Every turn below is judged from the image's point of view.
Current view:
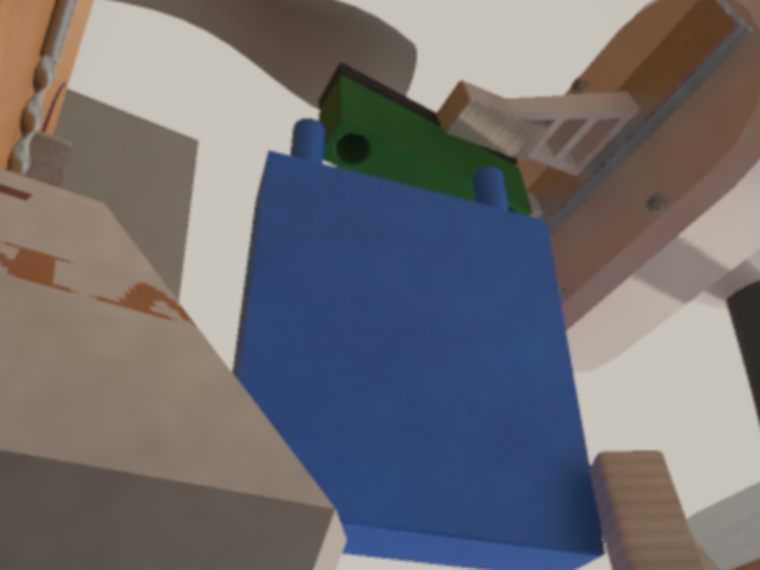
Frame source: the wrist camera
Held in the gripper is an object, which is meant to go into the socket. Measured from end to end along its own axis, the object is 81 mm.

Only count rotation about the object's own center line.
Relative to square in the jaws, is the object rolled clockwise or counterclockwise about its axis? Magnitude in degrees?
16° clockwise
